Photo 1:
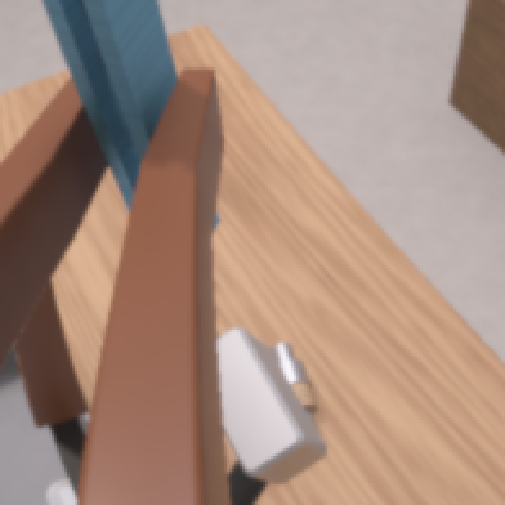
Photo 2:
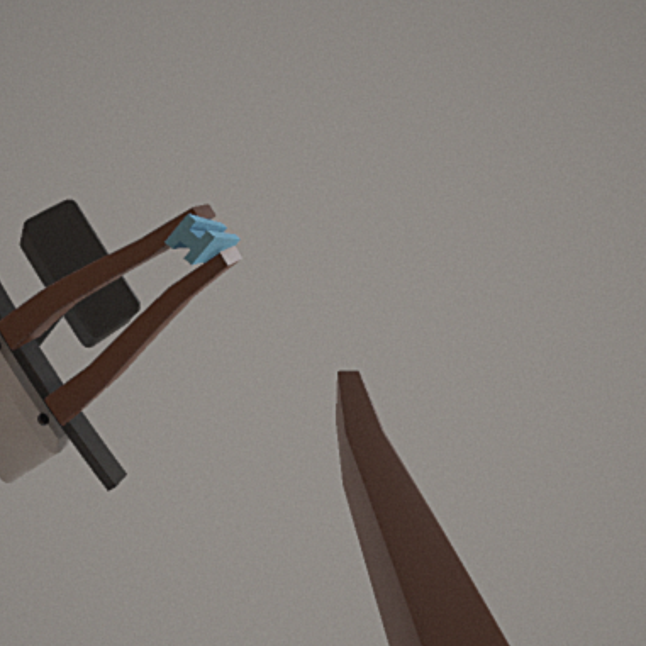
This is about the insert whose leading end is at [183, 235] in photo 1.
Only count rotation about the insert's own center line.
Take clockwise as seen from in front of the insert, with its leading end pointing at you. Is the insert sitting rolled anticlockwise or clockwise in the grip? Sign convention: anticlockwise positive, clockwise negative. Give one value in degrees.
17
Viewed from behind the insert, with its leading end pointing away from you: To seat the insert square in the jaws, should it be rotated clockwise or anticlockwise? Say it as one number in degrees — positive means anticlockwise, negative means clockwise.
17
